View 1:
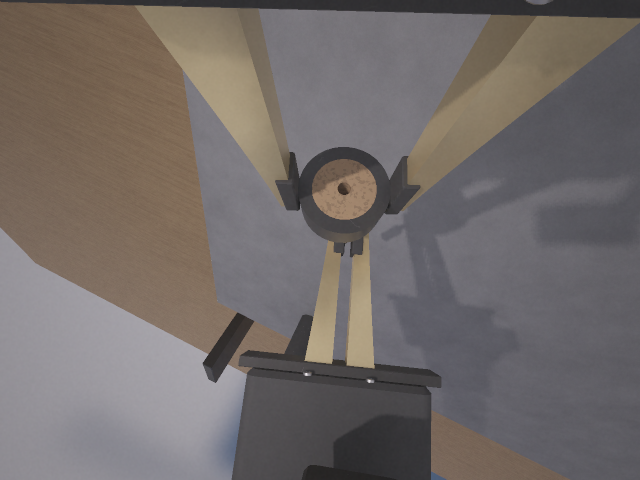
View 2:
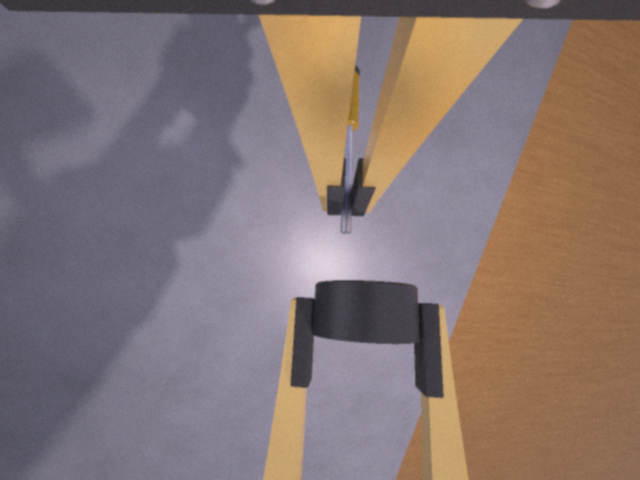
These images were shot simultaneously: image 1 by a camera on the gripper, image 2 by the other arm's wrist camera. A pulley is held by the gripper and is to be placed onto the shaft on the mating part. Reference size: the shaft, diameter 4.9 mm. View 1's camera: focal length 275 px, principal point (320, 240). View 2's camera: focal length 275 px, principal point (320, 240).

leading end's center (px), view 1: (341, 204)
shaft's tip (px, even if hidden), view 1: (352, 207)
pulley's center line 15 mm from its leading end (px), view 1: (343, 192)
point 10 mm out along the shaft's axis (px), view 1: (354, 202)
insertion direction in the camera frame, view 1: [0.01, 0.21, 0.98]
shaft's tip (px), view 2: (345, 232)
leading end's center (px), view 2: (364, 285)
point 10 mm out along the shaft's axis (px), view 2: (345, 254)
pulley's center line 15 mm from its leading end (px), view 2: (364, 323)
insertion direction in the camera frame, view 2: [0.05, -0.97, 0.23]
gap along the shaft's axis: 23.5 mm
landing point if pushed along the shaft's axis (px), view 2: (365, 229)
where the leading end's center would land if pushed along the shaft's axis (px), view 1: (338, 217)
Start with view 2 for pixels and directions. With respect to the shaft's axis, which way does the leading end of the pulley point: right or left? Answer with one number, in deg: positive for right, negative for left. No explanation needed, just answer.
0
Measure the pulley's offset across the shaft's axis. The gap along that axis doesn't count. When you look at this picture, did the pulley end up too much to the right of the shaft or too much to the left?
right
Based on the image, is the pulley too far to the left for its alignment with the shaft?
No
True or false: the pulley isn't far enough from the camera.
True
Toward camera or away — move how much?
6.1 mm away from the camera.
